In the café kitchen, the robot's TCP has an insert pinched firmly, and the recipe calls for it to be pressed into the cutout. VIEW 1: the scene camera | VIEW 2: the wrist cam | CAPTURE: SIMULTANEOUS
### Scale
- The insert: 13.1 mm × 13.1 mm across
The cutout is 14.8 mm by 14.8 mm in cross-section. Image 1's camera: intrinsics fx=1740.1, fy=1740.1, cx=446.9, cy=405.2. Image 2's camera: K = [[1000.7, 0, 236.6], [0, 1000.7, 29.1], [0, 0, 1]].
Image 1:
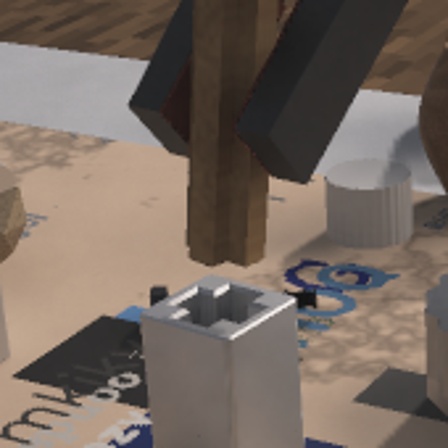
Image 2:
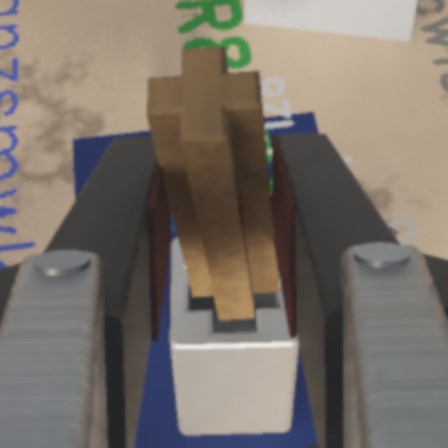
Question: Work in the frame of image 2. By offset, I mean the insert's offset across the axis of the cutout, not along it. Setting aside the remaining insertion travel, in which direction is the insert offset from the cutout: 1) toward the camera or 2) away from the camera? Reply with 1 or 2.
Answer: 1
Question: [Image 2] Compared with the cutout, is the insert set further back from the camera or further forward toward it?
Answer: Further forward
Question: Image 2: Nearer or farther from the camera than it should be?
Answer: nearer
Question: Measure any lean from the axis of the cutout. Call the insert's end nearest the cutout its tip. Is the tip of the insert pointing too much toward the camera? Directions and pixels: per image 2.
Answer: No
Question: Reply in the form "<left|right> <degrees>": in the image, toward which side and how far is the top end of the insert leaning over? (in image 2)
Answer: left 4
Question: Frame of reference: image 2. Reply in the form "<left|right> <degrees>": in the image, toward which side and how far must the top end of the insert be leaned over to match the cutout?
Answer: right 4
